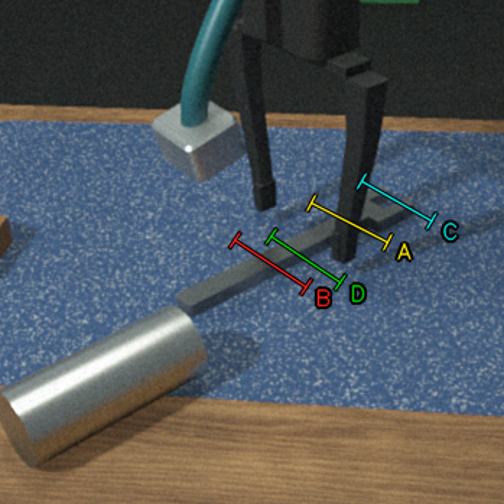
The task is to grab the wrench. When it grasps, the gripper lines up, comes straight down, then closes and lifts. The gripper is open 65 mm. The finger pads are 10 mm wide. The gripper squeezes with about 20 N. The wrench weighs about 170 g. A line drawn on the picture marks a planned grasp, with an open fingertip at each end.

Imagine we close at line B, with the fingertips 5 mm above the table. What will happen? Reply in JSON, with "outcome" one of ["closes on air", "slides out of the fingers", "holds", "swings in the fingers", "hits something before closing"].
{"outcome": "holds"}
